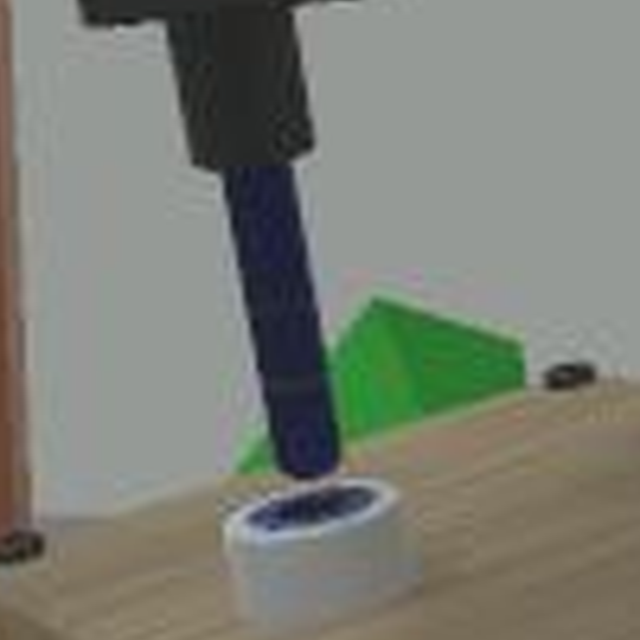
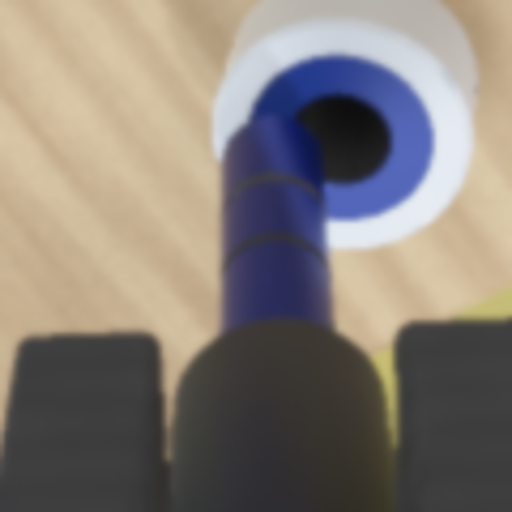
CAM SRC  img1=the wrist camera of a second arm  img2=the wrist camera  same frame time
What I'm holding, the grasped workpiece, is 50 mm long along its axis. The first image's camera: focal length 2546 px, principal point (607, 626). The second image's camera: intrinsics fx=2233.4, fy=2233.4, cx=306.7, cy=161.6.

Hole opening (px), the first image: (311, 507)
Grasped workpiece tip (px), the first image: (311, 470)
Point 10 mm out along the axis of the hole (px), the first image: (288, 401)
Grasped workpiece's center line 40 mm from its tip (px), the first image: (232, 37)
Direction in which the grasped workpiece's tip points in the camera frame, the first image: [0.11, 0.88, 0.45]
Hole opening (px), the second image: (340, 139)
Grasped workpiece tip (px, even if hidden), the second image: (271, 155)
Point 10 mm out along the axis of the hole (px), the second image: (324, 218)
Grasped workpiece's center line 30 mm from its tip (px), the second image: (280, 411)
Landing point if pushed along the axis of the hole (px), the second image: (275, 137)
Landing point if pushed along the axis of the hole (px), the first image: (316, 495)
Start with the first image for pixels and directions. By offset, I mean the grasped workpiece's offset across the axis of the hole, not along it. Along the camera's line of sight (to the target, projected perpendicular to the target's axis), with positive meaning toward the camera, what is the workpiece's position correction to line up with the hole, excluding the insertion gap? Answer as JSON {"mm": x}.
{"mm": 4.1}
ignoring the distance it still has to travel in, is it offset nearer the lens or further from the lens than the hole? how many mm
further from the lens, 4.1 mm
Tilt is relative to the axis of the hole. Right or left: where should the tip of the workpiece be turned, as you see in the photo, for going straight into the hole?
right
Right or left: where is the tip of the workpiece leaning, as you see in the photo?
left
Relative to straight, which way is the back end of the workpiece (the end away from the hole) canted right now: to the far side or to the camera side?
Camera side
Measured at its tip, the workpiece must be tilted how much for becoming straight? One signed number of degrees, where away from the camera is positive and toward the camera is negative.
-8.5°
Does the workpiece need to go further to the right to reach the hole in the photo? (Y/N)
N
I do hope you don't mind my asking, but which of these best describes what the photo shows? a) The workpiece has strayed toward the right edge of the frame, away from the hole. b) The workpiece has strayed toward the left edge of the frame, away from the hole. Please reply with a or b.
a
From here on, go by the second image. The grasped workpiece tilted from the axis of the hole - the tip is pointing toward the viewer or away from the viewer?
Away
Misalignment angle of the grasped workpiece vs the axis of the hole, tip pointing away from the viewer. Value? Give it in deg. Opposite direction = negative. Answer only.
4.8
